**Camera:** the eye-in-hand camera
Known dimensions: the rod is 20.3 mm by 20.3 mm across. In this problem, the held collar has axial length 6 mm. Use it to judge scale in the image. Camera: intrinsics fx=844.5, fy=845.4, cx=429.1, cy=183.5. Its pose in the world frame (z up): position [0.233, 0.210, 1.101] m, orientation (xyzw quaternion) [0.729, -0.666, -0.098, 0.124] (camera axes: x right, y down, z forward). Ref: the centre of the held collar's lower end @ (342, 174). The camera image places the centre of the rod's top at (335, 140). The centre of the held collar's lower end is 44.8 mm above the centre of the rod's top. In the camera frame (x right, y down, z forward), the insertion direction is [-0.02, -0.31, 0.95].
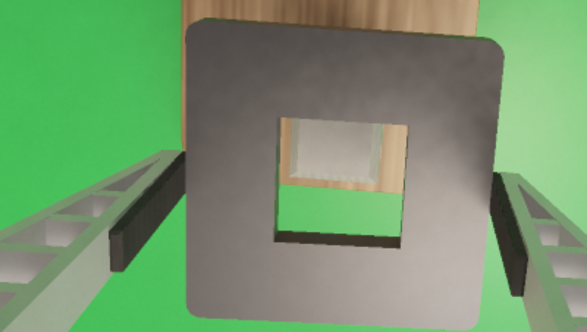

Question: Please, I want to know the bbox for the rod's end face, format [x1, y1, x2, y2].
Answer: [296, 101, 374, 177]

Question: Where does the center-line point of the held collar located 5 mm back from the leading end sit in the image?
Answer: (340, 182)

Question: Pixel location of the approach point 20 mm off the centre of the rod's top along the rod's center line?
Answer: (326, 166)

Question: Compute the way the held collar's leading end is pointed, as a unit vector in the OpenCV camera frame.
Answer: [-0.05, -0.27, 0.96]

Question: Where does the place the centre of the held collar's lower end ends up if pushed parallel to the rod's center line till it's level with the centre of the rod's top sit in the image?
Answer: (357, 114)

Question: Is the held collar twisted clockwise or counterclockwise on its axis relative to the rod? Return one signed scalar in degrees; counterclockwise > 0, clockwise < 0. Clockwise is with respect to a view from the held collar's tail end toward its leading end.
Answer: 1

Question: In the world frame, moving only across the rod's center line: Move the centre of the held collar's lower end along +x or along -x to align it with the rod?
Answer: -x

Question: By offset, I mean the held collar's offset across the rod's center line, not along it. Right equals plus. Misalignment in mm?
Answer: 5 mm

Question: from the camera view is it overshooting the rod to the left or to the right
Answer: to the right

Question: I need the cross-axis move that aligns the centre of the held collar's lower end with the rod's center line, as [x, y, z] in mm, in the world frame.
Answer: [-6.4, 4.6, 0.0]

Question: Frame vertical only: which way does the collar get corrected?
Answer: Toward the bottom

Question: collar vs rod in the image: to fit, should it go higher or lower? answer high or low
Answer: low

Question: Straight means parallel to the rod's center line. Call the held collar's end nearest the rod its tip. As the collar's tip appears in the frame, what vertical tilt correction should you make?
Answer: Tip tilted up

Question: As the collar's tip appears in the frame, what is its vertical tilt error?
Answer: Tip tilted down

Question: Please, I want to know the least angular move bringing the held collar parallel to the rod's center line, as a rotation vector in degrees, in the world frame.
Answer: [-2, -2, 0]

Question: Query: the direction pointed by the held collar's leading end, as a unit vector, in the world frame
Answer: [-0.04, 0.03, -1.00]

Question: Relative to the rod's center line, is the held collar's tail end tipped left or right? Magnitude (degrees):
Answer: 2° right

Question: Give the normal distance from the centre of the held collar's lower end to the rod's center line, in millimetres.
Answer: 8
